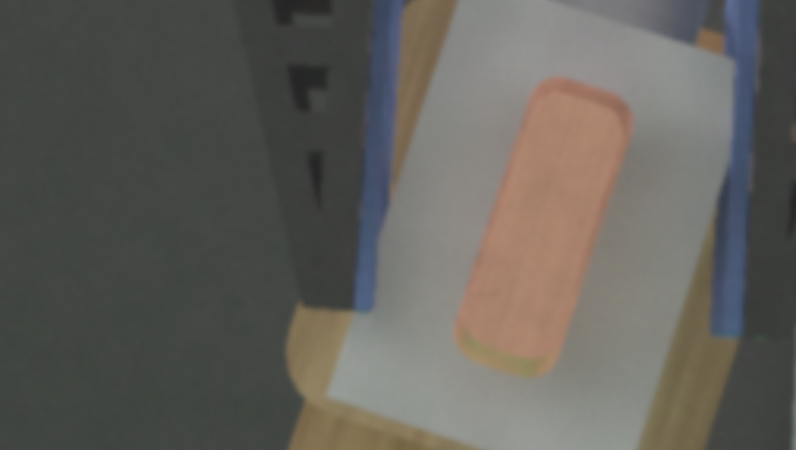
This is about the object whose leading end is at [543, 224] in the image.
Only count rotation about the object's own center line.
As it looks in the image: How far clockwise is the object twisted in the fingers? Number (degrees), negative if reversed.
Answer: 15
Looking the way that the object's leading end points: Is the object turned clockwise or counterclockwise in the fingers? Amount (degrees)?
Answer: counterclockwise, 15°
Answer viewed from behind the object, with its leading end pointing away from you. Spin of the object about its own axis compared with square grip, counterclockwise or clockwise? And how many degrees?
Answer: counterclockwise, 15°
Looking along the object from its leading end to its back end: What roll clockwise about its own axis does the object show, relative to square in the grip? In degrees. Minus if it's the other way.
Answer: 15
